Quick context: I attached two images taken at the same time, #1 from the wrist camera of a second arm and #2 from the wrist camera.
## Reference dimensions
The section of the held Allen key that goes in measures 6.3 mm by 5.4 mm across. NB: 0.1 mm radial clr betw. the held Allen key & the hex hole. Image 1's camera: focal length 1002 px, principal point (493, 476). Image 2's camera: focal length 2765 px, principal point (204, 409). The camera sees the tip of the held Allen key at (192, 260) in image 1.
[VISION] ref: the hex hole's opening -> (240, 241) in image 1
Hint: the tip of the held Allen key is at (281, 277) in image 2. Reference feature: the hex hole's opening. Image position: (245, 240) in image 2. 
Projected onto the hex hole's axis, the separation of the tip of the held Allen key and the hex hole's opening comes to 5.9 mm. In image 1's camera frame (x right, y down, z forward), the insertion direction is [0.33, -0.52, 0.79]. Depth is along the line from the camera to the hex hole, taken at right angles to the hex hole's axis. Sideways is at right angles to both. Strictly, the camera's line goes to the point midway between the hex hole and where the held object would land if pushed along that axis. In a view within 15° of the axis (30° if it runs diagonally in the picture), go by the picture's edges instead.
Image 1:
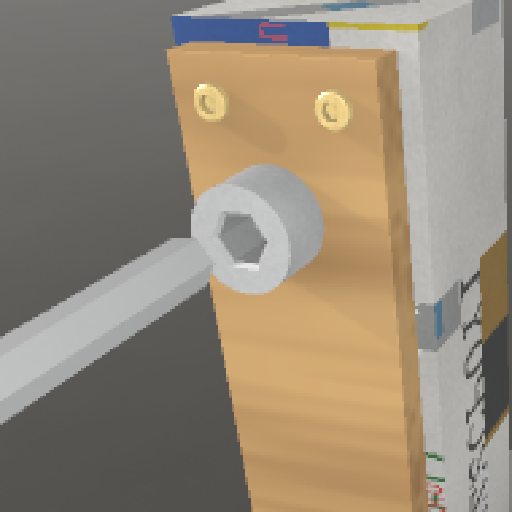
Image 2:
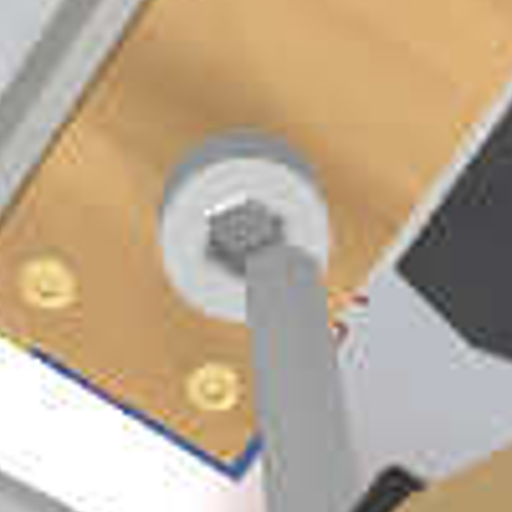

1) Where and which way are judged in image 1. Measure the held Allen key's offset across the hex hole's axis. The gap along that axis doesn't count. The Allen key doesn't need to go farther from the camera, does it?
No, it doesn't.

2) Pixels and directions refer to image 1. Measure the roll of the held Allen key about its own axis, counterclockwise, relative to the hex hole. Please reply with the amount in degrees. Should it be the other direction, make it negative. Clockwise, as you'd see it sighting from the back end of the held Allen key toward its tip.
3
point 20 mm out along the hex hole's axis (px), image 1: (136, 307)
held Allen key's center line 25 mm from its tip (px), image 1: (43, 353)
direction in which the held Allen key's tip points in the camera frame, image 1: [0.33, -0.52, 0.79]
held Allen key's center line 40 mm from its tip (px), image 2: (309, 470)
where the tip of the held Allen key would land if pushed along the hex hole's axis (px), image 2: (278, 254)
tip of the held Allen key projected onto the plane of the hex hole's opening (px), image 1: (220, 242)
